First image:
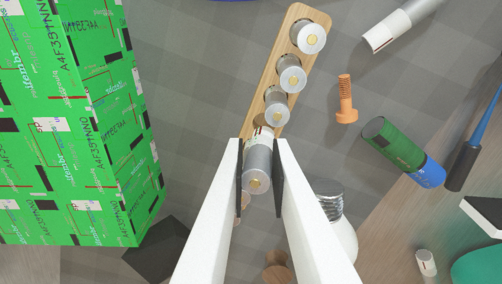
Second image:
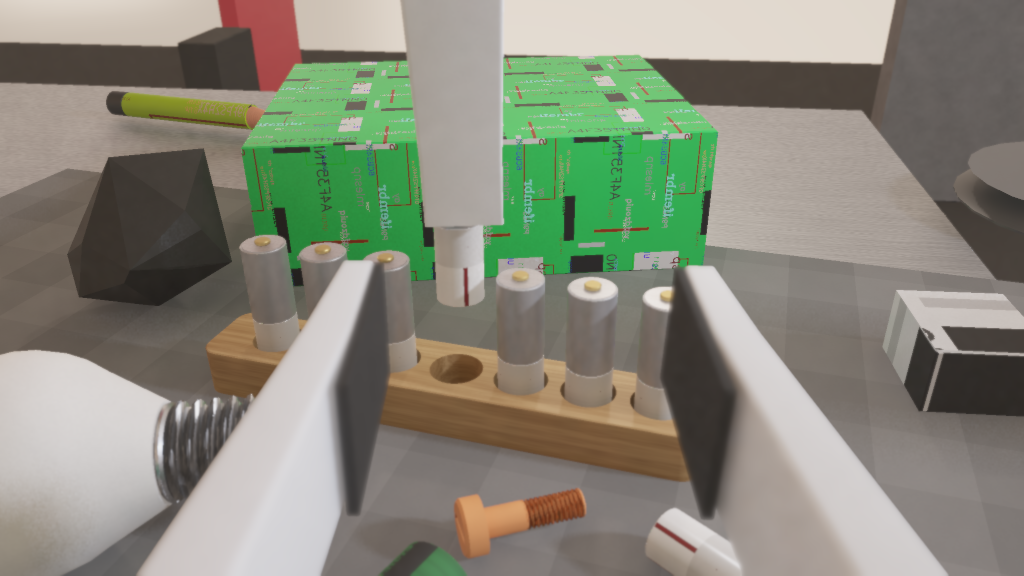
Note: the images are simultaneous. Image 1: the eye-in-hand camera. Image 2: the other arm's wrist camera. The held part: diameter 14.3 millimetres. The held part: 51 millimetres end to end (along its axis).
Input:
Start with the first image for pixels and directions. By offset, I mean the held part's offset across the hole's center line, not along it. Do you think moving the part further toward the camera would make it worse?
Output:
Yes
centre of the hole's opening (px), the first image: (264, 123)
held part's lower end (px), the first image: (263, 136)
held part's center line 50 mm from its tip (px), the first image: (255, 182)
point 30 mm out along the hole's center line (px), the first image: (263, 142)
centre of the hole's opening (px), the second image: (456, 368)
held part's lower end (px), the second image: (460, 297)
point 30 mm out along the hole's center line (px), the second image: (452, 284)
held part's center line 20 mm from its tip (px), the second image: (458, 235)
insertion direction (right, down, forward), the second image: [0.01, 0.88, 0.47]
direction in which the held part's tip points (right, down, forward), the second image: [0.00, 0.91, 0.41]
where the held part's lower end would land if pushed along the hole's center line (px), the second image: (463, 368)
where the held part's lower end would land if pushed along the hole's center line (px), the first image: (264, 120)
